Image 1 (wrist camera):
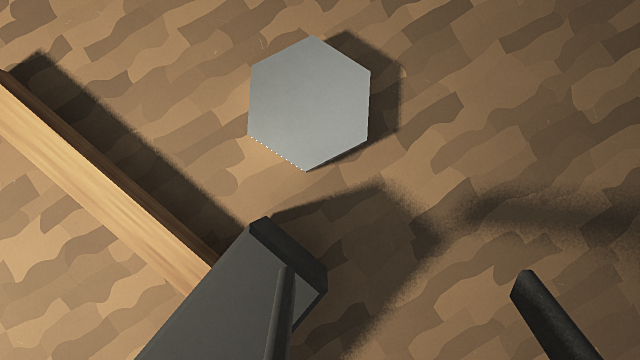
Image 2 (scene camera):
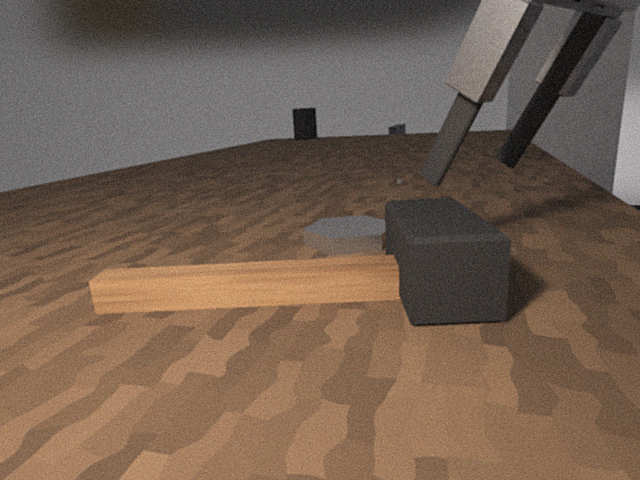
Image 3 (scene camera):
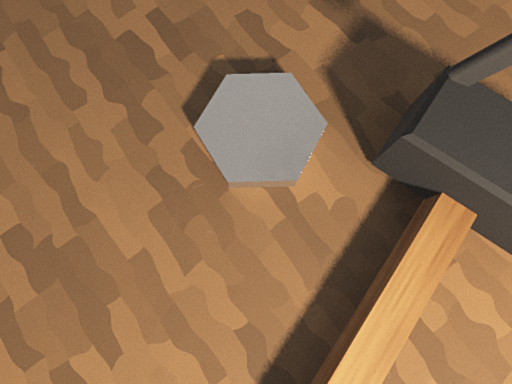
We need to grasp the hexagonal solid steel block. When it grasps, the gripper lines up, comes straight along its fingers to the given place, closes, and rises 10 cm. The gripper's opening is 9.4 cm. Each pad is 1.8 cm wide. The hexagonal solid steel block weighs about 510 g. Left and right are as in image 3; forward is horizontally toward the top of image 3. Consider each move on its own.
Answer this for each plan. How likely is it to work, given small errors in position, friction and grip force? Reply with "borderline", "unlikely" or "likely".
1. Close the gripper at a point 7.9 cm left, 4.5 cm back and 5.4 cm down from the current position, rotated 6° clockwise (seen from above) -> likely
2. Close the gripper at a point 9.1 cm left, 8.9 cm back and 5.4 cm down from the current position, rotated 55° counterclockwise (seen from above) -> unlikely
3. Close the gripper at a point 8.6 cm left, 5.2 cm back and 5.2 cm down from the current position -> likely
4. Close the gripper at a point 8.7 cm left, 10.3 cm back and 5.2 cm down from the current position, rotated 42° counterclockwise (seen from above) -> unlikely
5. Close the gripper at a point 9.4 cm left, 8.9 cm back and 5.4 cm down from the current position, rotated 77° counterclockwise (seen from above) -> unlikely
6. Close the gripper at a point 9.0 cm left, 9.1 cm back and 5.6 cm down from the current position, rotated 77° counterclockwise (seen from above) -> unlikely
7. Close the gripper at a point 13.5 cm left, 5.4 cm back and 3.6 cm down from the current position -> unlikely
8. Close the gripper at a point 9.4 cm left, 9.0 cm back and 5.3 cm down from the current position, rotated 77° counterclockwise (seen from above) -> unlikely
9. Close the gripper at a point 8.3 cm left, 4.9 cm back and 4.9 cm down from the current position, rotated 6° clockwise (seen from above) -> likely
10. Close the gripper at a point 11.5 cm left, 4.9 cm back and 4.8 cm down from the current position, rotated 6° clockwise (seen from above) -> unlikely
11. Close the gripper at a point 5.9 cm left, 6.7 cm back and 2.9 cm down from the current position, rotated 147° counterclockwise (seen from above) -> unlikely
